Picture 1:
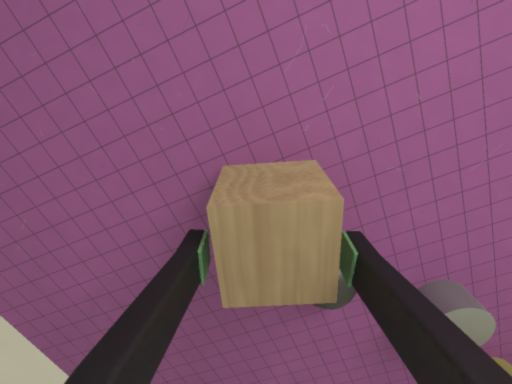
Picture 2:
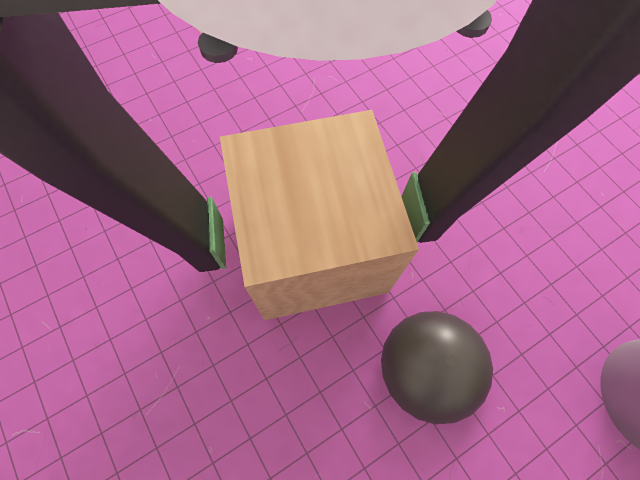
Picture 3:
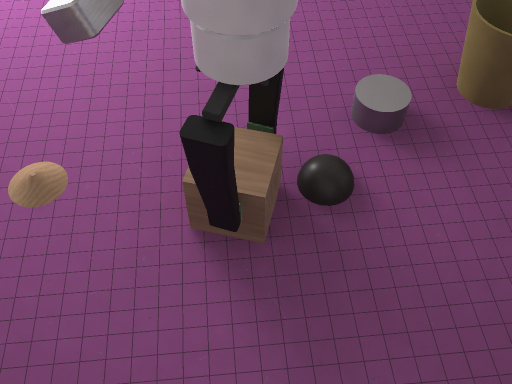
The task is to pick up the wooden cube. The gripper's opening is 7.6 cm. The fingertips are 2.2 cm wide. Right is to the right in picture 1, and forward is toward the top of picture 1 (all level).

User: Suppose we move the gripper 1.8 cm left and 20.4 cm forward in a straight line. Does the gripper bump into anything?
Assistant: No.
